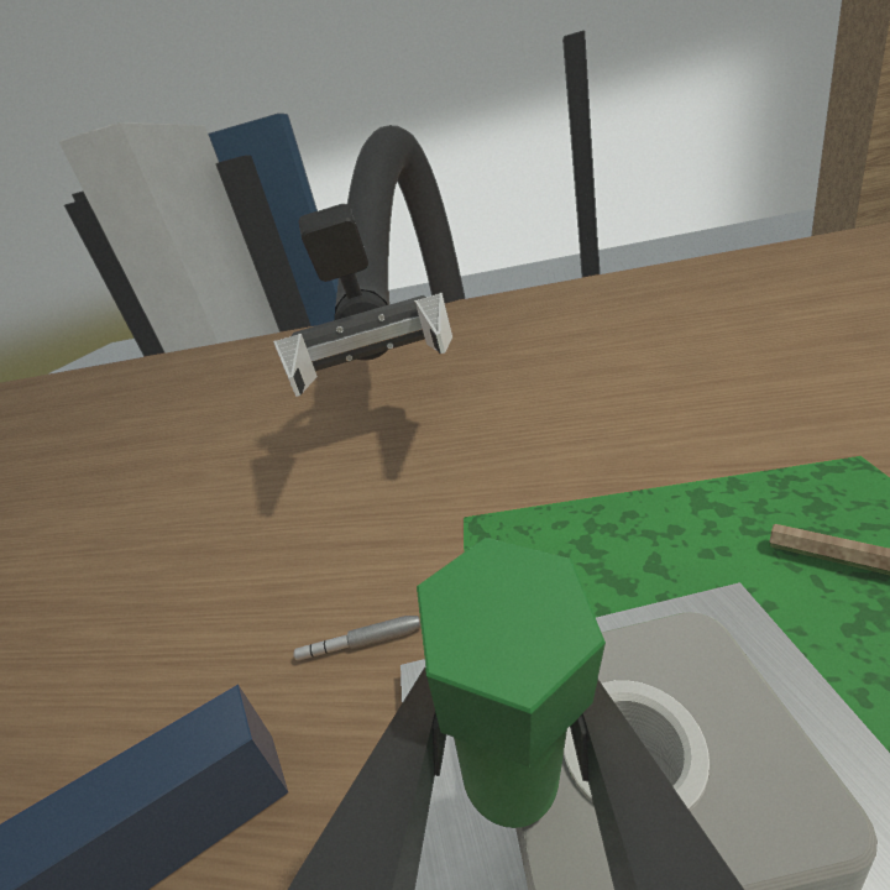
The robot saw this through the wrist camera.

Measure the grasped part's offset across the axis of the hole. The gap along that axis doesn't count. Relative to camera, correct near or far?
Far
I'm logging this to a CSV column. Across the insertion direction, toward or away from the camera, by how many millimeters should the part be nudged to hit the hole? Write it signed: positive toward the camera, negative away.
-8
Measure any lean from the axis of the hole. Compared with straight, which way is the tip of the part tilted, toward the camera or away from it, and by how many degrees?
Away from the camera, 11°
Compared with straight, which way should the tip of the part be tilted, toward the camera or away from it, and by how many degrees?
Toward the camera, 11°
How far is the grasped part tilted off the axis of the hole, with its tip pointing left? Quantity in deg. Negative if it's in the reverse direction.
7
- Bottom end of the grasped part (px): (509, 768)
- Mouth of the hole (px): (631, 741)
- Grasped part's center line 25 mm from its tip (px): (508, 734)
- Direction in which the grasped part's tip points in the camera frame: [0.09, 0.76, 0.64]
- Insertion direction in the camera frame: [0.21, 0.85, 0.48]
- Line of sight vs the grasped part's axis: 17°
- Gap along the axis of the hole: 5 mm
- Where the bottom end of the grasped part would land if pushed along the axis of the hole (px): (512, 778)
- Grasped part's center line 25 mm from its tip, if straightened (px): (495, 716)
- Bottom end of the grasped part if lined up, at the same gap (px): (631, 732)
